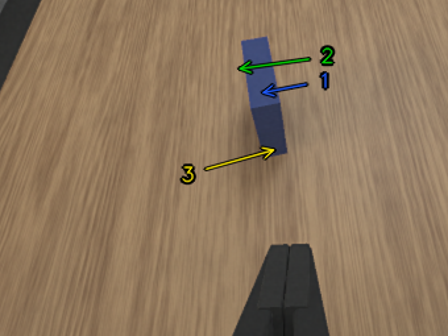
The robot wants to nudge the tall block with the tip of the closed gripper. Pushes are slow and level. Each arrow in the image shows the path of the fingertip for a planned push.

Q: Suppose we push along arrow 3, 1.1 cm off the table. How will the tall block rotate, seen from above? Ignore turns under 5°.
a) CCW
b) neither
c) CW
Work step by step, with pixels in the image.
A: The push goes from (205, 169) to (273, 150).
In the image, it goes mostly right.
The center of mass is at (265, 99). Projected to the push's height, it's at (269, 118).
The push's line passes below the center of mass.
Pushing right, below the center of mass, turns it counterclockwise.
Answer: a
